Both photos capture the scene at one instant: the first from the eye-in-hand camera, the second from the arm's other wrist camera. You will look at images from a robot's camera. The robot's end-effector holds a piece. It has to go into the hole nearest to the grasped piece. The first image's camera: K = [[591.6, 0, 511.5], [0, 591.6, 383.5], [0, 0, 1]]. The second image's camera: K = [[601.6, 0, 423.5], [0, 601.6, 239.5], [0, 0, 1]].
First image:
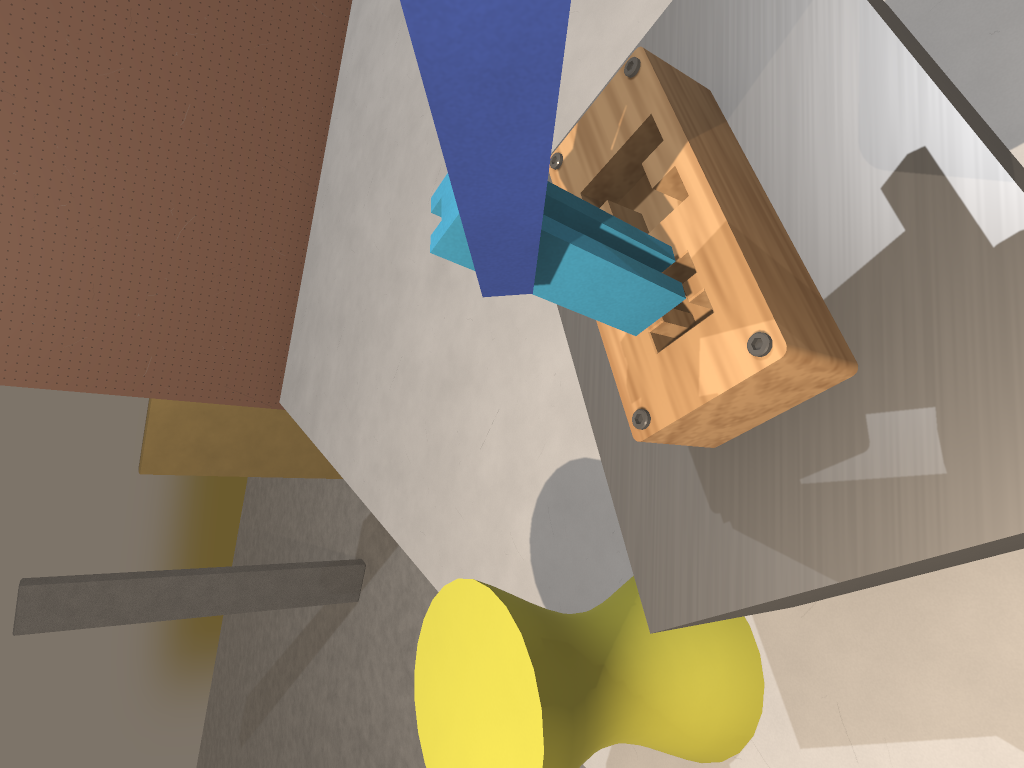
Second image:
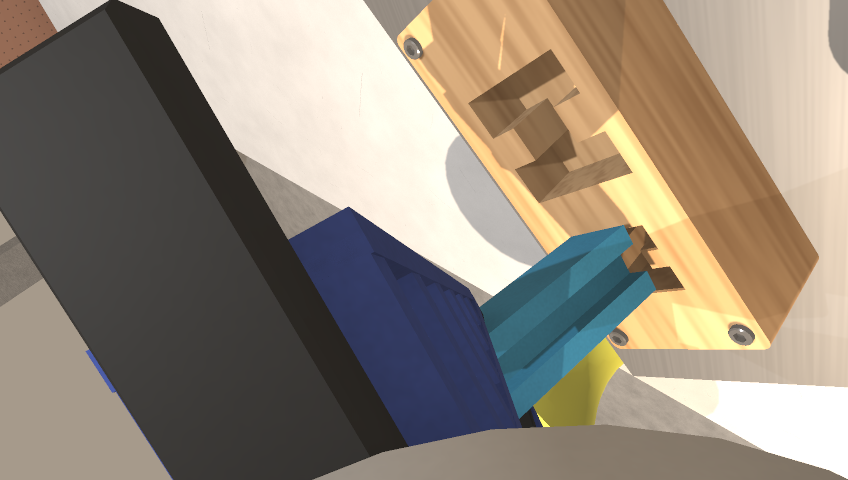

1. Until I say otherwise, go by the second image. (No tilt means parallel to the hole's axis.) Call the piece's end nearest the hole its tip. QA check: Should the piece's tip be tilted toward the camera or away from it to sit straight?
The tip should be tilted 5° toward the camera.

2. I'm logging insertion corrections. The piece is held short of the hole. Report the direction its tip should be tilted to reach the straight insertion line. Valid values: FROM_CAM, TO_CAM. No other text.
TO_CAM

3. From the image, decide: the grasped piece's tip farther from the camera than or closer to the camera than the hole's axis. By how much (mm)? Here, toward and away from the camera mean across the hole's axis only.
Closer, 0.7 mm

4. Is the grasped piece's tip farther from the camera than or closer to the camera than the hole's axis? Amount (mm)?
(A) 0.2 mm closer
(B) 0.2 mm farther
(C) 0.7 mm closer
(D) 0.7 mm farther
C

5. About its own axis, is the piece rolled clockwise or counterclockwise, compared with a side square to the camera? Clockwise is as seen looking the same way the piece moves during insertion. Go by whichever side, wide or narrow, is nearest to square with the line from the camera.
Clockwise

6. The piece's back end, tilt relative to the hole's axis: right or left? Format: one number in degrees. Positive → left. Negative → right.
8
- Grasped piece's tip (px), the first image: [653, 291]
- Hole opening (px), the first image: [671, 302]
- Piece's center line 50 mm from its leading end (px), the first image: [505, 223]
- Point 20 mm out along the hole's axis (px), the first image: [621, 288]
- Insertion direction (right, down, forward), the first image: [0.81, 0.11, 0.57]
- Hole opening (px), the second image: [631, 262]
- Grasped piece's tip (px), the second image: [611, 261]
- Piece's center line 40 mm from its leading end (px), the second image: [513, 345]
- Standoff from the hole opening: 4.2 mm
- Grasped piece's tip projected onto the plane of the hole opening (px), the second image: [619, 252]
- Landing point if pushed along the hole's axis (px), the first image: [663, 294]

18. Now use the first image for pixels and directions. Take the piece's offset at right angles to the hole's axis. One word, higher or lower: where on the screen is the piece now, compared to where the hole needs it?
higher

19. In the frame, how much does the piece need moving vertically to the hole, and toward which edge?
1.5 mm, toward the bottom edge

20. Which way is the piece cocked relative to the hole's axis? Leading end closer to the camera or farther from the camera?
Closer
